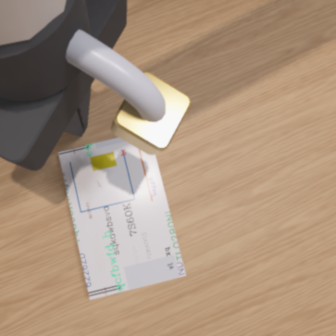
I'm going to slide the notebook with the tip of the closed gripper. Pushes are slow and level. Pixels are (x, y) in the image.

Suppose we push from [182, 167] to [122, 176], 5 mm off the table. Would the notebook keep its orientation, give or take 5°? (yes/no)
no
